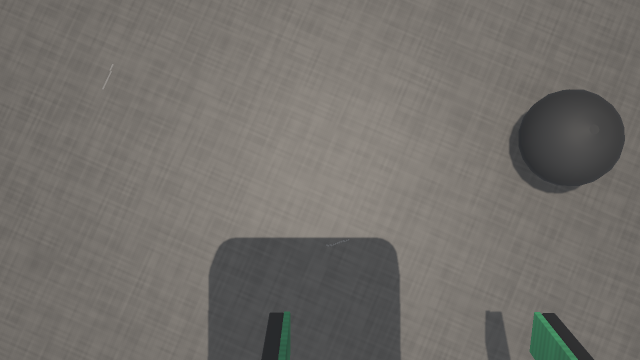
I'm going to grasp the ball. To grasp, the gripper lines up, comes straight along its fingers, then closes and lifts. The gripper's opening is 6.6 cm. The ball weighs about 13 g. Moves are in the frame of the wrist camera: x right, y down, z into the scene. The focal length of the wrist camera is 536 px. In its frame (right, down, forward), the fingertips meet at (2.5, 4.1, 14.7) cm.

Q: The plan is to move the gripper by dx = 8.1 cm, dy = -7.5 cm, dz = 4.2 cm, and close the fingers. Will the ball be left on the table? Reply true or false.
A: true

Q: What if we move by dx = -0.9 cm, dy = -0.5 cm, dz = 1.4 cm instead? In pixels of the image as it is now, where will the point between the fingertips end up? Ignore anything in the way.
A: (373, 299)

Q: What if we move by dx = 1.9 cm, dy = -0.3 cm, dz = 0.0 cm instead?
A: (480, 319)
